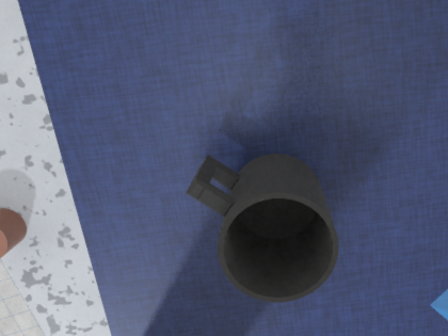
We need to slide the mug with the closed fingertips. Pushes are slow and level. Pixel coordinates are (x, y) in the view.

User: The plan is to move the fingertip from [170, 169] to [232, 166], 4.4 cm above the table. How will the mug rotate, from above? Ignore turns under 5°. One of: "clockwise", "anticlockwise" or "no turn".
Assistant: clockwise
